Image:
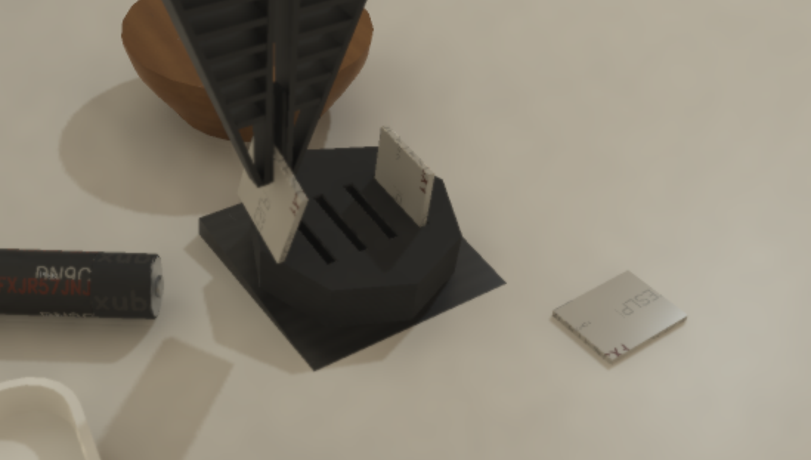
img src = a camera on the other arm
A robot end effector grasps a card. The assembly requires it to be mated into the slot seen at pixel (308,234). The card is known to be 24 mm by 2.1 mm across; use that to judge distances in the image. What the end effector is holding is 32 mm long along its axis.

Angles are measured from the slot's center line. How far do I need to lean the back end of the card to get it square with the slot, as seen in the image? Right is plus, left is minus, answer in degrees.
-9°
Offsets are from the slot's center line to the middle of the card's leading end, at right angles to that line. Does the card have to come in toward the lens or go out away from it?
out
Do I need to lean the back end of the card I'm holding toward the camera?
No.
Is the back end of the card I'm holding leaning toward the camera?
Yes.
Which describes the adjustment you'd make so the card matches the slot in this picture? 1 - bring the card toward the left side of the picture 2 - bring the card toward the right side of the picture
2
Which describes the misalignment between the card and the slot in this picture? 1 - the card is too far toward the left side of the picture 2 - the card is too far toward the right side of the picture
1
